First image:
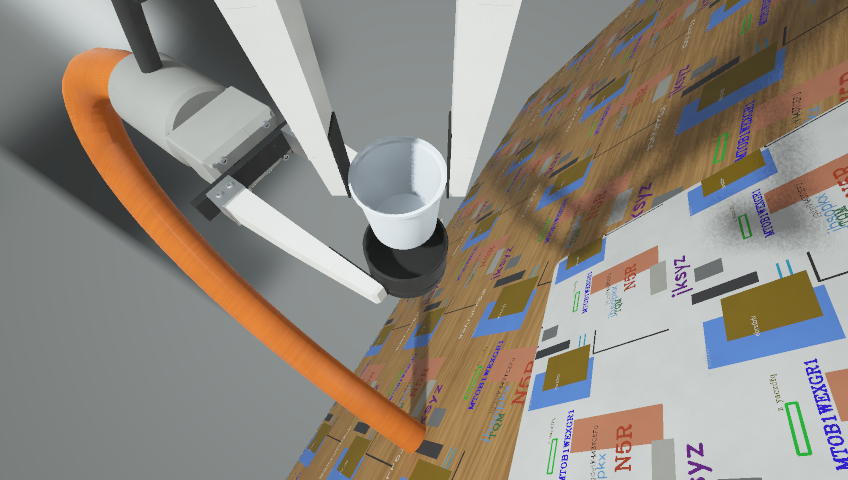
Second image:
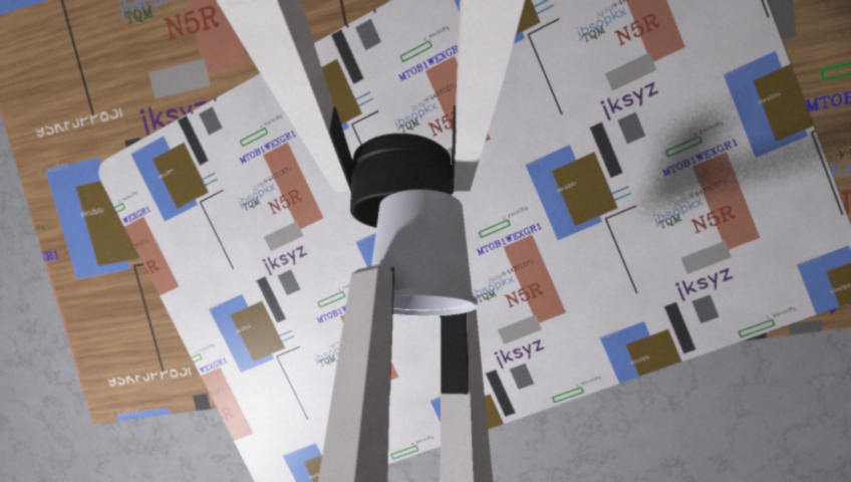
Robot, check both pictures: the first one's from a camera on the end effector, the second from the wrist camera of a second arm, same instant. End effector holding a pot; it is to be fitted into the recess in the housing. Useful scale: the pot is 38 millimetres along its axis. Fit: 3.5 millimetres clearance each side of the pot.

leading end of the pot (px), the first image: (404, 220)
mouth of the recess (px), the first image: (405, 241)
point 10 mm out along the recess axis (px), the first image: (404, 231)
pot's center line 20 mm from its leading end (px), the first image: (400, 198)
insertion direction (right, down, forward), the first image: [0.01, 0.45, 0.90]
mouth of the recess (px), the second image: (401, 214)
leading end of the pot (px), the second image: (421, 208)
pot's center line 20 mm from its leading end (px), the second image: (420, 257)
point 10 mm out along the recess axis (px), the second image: (401, 238)
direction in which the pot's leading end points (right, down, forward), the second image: [0.01, -0.94, 0.33]
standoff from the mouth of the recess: 0 mm
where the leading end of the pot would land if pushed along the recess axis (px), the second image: (421, 206)
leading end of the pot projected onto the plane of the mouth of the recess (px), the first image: (404, 220)
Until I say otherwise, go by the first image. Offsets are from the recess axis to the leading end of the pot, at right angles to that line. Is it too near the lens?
No
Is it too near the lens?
No
